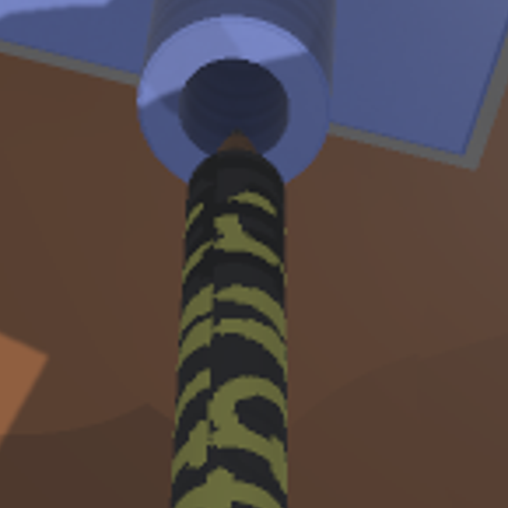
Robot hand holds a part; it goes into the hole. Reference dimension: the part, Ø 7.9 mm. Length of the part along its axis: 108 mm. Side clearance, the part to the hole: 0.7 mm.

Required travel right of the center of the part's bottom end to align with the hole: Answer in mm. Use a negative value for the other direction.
-0.5
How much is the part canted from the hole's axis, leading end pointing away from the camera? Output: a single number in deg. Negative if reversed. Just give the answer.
1
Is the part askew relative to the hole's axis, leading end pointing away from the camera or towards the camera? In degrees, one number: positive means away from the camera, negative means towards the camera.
1
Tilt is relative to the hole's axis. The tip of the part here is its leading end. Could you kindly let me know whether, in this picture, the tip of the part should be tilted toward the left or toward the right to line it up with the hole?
The tip should be tilted toward the right.
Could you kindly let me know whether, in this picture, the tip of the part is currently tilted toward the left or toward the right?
The tip is tilted toward the left.
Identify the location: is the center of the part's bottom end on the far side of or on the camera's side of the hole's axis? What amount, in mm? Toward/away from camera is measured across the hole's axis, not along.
far side, 1.3 mm
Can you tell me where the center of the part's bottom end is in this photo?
(237, 132)
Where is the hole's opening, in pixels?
(233, 110)
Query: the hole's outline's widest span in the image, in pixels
112 px
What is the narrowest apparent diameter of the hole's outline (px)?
102 px
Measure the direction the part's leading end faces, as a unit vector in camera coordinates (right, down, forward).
[0.02, -0.70, 0.72]
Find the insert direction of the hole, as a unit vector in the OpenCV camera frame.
[0.06, -0.71, 0.70]
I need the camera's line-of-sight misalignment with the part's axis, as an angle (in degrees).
28°
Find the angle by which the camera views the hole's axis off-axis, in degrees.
28°
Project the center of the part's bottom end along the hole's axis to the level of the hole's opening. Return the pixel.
(238, 125)
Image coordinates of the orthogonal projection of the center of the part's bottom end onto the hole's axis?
(233, 117)
